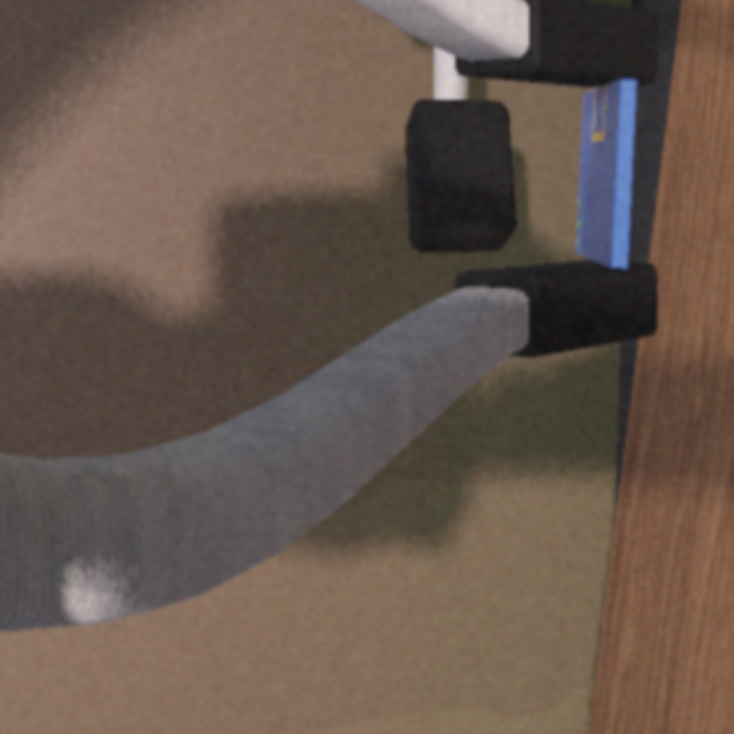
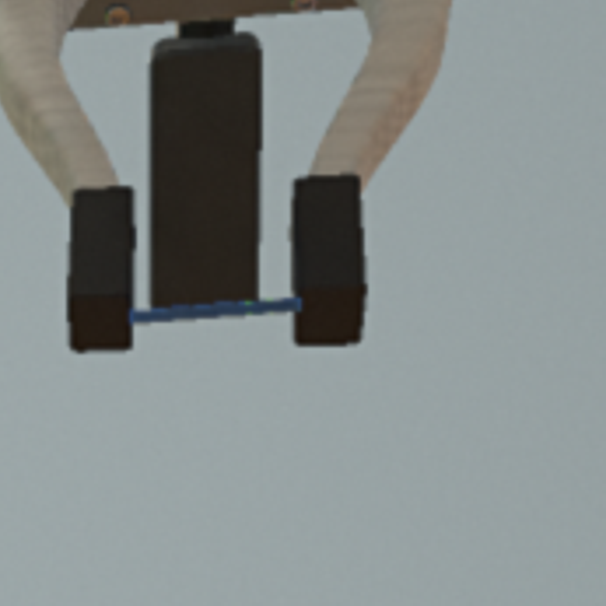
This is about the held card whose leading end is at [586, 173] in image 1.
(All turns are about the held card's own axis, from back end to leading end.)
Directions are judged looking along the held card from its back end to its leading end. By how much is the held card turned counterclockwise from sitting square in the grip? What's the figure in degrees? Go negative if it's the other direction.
-3

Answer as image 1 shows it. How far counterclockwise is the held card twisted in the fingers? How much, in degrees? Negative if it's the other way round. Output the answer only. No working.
-3
